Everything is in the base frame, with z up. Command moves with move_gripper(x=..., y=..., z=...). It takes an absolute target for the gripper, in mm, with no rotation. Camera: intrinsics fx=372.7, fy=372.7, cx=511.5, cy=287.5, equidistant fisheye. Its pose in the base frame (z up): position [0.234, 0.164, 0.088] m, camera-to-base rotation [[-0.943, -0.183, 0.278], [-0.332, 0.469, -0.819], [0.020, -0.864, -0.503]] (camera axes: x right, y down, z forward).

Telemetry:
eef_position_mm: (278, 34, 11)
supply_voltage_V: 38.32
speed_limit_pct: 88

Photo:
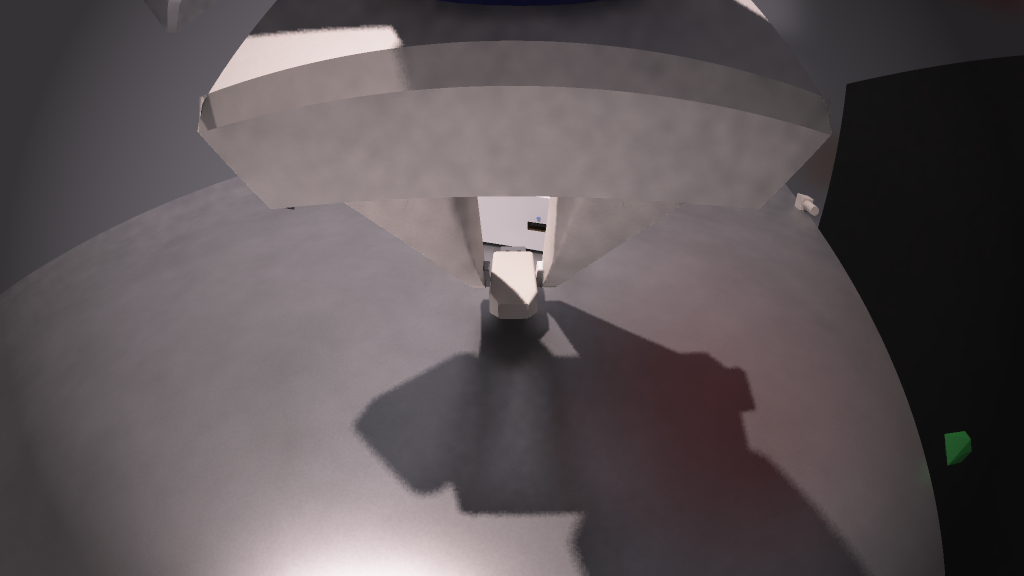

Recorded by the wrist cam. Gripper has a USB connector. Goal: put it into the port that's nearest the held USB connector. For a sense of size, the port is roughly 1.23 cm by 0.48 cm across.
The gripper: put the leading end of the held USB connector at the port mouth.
move_gripper(x=274, y=4, z=13)

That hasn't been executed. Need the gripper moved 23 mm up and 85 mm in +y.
move_gripper(x=278, y=119, z=34)
